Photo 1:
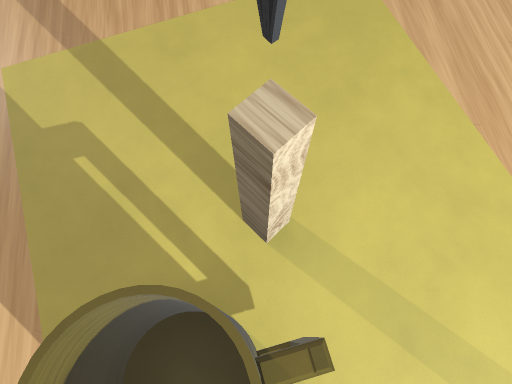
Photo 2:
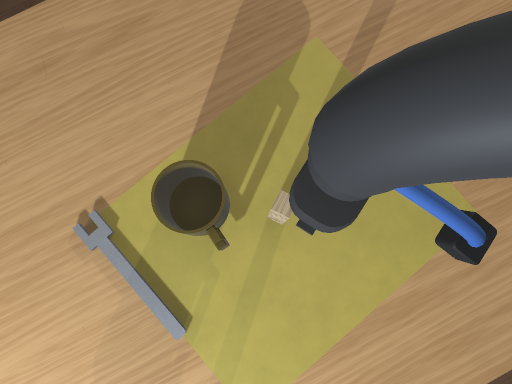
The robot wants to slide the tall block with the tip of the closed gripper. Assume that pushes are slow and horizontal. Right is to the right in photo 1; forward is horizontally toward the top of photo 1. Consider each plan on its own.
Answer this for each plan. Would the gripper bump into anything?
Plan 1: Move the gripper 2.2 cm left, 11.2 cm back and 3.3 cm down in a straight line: Yes
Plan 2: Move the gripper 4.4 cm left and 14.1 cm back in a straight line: Yes
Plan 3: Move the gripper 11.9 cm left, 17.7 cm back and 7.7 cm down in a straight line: Yes
